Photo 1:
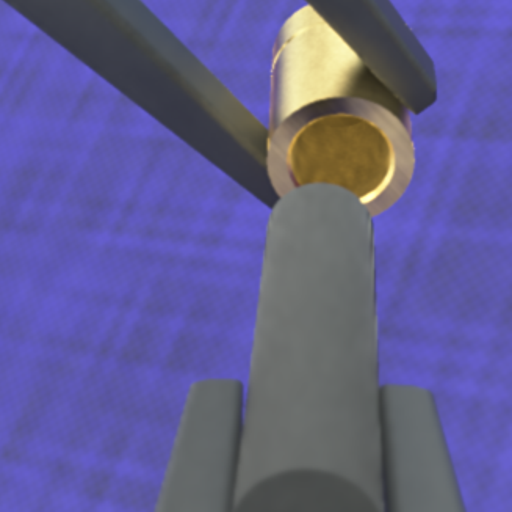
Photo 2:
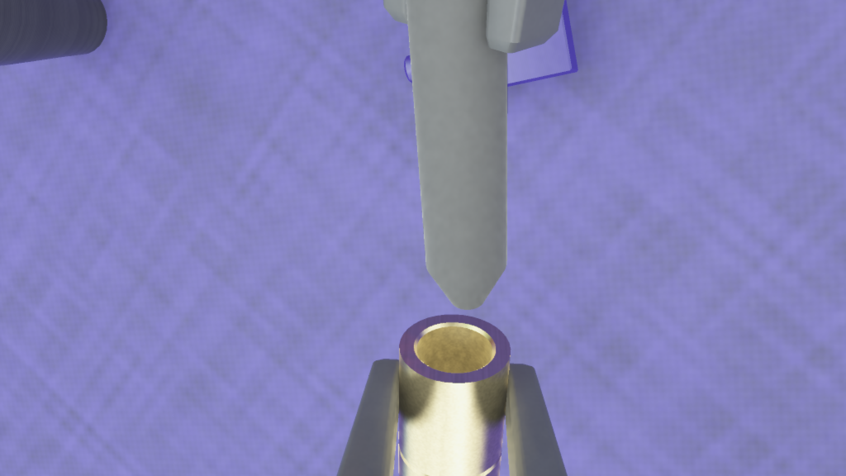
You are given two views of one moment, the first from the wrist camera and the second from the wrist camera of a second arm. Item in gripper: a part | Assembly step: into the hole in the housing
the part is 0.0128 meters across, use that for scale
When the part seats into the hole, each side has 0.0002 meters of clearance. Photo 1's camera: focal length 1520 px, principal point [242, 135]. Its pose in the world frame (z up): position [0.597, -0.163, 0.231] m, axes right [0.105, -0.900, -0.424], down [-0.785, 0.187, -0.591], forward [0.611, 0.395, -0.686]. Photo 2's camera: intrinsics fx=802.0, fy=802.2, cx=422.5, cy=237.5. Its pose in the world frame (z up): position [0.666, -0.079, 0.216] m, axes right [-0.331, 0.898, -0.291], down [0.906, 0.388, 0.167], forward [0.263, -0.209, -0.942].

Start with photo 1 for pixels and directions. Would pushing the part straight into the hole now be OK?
No. Tilt the part's back end 8 degrees away from the viewer, pivoting on its tip. Shift the part 2.6 mm to the right and 0.5 mm away from the viewer. Then guide it straight in.
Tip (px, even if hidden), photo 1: [321, 205]
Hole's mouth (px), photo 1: [340, 161]
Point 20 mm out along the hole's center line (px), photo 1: [343, 246]
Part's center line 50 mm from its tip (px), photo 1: [312, 424]
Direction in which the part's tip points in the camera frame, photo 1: [0.07, -0.37, 0.93]
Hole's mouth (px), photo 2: [454, 346]
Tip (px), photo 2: [467, 298]
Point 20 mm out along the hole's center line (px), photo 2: [459, 247]
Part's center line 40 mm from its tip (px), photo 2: [459, 73]
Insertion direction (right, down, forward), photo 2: [-0.02, 0.87, 0.50]
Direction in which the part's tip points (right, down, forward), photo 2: [0.06, 0.80, 0.60]
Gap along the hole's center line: 11.6 mm
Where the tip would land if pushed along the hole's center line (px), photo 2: [464, 354]
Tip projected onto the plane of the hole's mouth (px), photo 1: [320, 158]
